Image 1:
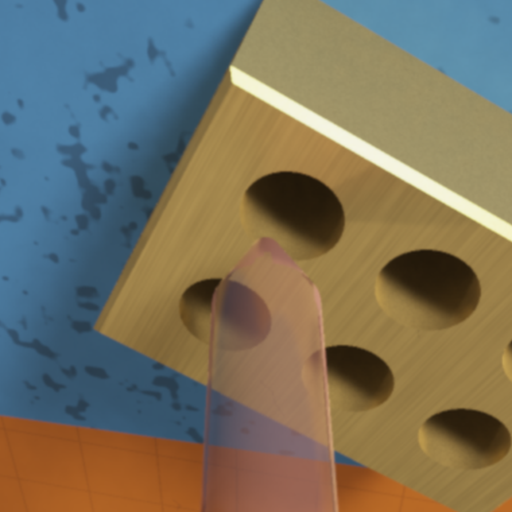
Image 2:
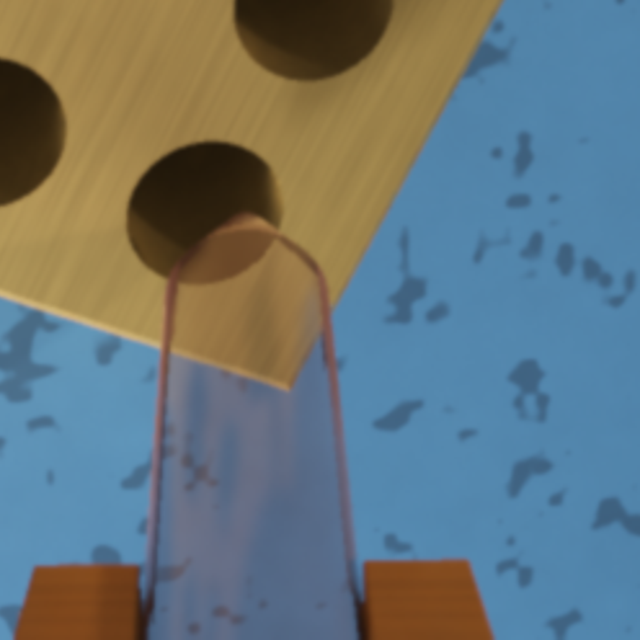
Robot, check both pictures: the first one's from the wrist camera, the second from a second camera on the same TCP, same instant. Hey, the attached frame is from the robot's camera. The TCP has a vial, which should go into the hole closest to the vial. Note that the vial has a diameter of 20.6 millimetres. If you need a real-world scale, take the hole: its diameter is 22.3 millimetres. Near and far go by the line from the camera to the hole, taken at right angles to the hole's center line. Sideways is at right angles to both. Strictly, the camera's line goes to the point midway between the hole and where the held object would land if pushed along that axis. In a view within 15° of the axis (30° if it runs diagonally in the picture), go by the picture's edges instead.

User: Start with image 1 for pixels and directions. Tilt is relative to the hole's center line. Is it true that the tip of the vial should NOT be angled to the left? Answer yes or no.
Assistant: yes
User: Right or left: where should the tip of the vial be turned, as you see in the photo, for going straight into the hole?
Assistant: right
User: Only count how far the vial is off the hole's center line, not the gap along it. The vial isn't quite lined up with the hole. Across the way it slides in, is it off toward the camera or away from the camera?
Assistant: away
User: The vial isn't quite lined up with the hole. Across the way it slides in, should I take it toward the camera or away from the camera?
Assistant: toward
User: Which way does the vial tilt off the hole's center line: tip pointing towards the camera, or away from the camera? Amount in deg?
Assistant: 2.7 degrees away
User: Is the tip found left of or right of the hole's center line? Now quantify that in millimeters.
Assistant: 3.3 mm left
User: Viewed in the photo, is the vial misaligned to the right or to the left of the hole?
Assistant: Left
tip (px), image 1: [265, 247]
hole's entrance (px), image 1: [291, 217]
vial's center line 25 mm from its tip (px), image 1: [266, 329]
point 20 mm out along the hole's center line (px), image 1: [273, 276]
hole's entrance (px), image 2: [205, 214]
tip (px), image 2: [245, 229]
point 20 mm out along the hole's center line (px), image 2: [234, 287]
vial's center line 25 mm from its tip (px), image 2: [247, 331]
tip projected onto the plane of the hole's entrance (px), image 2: [232, 199]
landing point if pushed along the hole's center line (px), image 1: [273, 222]
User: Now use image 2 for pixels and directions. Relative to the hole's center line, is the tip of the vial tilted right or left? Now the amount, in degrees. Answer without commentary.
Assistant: 10.9 degrees right
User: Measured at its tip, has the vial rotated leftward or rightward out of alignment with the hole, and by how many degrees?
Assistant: Rightward, 10.9°
